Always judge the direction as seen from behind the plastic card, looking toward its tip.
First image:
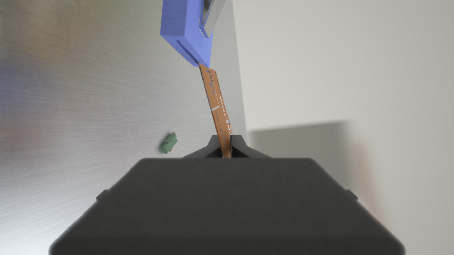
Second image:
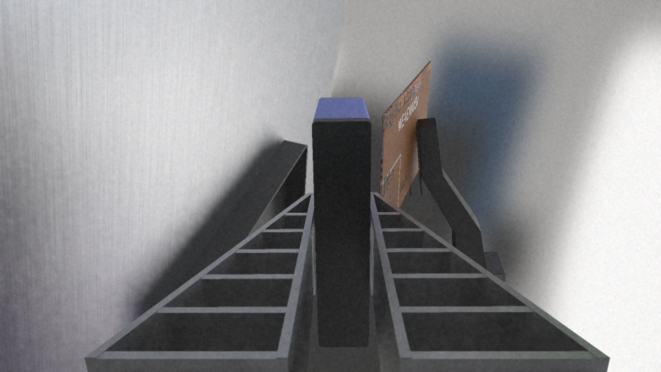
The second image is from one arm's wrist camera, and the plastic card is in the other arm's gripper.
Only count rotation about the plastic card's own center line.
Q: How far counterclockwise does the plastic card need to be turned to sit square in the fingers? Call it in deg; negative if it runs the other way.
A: -8
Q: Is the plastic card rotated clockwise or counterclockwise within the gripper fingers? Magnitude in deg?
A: counterclockwise, 8°
